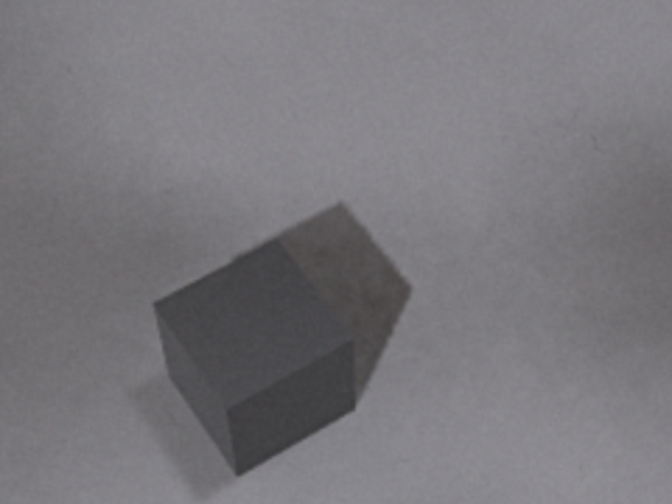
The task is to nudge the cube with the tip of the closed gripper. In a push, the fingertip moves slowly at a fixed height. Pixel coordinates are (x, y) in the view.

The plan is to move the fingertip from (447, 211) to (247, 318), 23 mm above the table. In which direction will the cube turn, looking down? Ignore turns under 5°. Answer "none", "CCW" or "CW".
CCW
